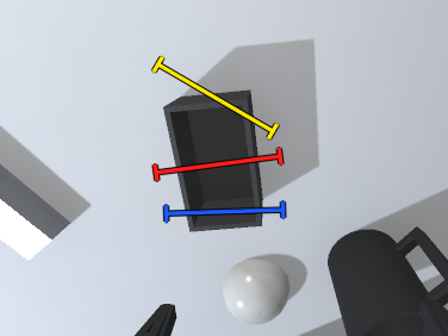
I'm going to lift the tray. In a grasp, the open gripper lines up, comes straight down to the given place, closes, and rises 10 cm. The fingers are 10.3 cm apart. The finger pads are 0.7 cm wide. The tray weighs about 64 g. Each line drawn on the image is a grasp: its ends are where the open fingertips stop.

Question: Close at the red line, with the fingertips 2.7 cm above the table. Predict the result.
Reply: It's held firmly, and lifts cleanly.
